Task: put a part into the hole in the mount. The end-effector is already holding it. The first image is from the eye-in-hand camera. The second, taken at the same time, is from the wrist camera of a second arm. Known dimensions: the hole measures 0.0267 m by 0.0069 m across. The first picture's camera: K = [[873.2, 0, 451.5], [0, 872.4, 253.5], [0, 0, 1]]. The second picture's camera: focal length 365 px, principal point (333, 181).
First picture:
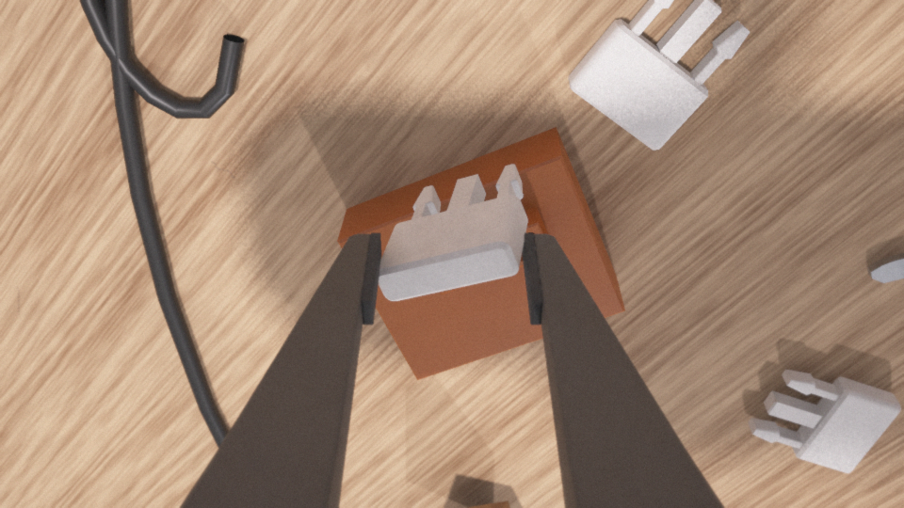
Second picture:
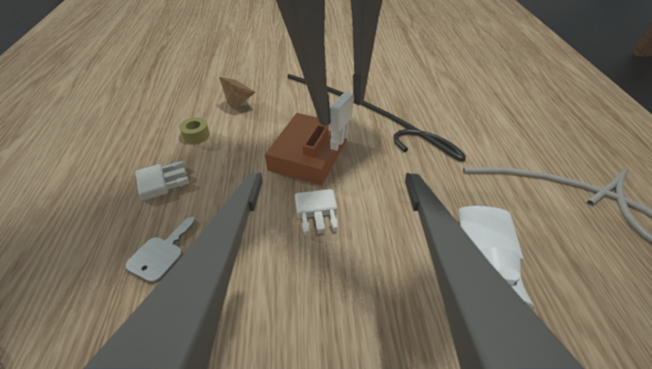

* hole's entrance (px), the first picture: (488, 260)
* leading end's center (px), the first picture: (472, 185)
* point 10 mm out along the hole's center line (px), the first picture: (488, 282)
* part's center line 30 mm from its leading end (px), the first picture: (449, 259)
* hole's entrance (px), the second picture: (315, 135)
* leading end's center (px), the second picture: (339, 142)
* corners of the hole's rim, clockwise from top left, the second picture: (318, 125), (325, 127), (313, 146), (305, 144)
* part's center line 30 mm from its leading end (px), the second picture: (342, 106)
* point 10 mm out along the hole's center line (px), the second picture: (315, 125)
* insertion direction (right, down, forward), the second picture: [-0.01, 0.70, 0.71]
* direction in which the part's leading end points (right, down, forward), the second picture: [-0.06, 0.80, 0.59]
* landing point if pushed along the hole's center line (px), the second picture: (339, 145)
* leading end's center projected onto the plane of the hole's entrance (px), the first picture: (472, 180)
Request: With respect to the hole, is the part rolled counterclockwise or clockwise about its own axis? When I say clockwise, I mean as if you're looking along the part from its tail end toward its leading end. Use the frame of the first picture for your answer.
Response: clockwise
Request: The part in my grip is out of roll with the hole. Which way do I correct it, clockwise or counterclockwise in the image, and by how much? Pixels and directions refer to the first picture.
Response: Counterclockwise, by 2°.
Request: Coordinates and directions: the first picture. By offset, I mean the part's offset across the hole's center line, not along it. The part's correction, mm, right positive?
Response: 3.8 mm
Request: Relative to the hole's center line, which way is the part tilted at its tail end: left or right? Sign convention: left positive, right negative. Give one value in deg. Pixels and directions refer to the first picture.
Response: 8
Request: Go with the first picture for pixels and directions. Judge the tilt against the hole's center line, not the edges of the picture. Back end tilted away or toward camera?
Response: away
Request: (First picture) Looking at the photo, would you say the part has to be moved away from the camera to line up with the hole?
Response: Yes
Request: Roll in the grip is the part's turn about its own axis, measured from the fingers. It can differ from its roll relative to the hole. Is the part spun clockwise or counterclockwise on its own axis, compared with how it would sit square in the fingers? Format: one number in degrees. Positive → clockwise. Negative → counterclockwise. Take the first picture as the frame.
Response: -22
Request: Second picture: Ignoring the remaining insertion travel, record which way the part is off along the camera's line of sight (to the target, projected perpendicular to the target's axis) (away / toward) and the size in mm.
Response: Toward, 12.2 mm
